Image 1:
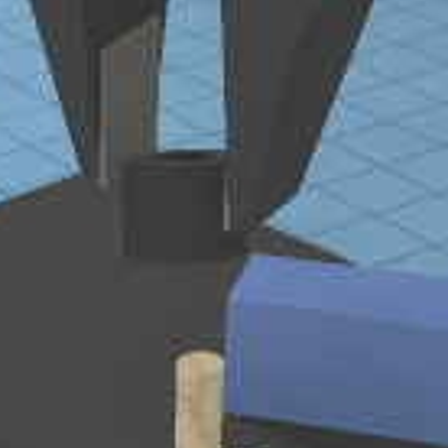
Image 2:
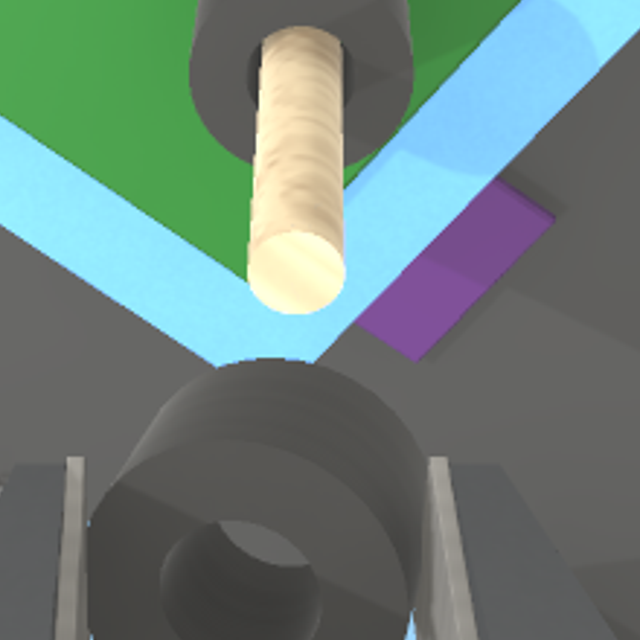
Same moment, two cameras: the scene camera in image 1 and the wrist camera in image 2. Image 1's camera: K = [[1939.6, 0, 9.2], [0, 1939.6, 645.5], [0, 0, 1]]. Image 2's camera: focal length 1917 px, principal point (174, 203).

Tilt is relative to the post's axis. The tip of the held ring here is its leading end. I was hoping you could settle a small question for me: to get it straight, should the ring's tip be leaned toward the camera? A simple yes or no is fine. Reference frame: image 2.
Yes
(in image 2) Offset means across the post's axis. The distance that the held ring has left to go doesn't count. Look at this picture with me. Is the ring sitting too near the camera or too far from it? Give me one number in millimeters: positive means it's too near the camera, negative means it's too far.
-5.0 mm
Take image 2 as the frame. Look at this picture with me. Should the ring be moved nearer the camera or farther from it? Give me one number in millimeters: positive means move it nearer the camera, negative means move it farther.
+5.0 mm
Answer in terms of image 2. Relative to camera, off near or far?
Far
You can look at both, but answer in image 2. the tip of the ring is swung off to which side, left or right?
right
